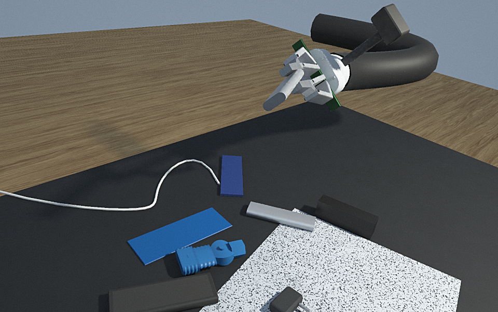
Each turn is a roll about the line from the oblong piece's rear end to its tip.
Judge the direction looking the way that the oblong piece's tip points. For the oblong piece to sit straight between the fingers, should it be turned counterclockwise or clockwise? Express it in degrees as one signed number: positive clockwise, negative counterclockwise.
0
